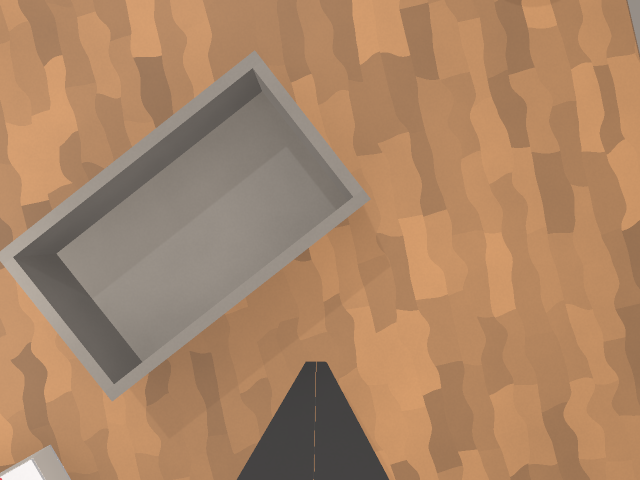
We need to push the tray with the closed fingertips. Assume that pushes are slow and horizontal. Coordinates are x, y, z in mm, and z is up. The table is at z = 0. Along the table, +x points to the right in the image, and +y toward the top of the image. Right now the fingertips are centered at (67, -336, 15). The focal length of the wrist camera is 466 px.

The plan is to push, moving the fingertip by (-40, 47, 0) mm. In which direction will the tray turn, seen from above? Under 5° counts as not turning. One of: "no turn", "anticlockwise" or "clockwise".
no turn
